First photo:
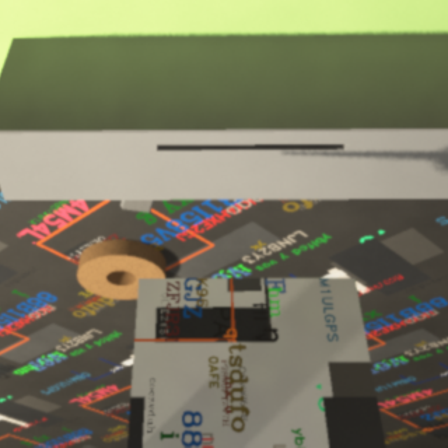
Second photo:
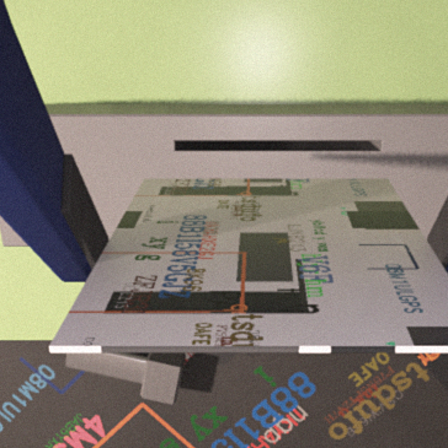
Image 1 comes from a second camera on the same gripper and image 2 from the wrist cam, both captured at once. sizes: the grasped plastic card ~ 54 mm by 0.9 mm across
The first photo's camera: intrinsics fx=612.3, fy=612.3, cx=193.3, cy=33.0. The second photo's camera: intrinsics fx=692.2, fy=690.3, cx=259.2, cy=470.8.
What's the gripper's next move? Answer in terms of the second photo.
Swing the grasped plastic card's back end 5° up in the image, pivoting on its tip. Move the grasped plastic card 3.5 mm right and 3.0 mm up in the image. Then guide it straight in.
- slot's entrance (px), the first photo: (251, 147)
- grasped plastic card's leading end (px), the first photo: (246, 278)
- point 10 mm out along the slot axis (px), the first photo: (253, 175)
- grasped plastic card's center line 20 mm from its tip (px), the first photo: (251, 365)
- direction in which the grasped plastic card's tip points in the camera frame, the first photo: [0.01, -0.71, 0.71]
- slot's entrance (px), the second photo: (278, 145)
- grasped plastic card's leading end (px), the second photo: (266, 180)
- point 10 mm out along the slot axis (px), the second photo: (279, 150)
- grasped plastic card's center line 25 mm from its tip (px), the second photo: (267, 211)
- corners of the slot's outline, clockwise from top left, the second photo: (174, 140), (381, 140), (381, 150), (175, 150)
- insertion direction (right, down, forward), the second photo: [0.00, -0.52, 0.86]
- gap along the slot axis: 39.2 mm
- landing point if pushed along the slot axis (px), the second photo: (264, 157)
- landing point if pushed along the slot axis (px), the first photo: (238, 154)
